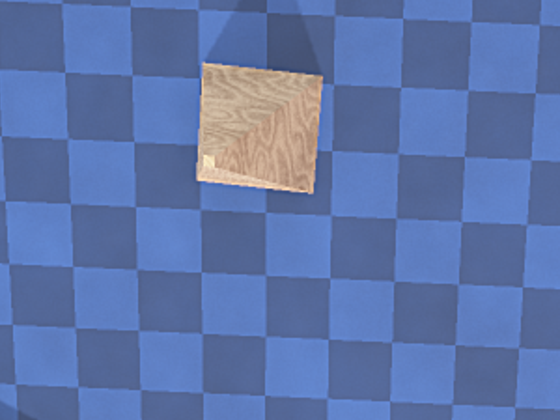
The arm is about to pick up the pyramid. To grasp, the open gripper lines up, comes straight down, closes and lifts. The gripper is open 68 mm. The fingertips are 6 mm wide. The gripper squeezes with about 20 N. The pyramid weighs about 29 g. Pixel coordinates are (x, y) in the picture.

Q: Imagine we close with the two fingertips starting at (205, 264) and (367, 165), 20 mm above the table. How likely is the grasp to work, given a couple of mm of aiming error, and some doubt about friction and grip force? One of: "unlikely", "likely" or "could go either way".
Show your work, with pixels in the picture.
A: Way in: clear.
Between the pads: nothing. They close 5 mm to the side of it.
Answer: unlikely
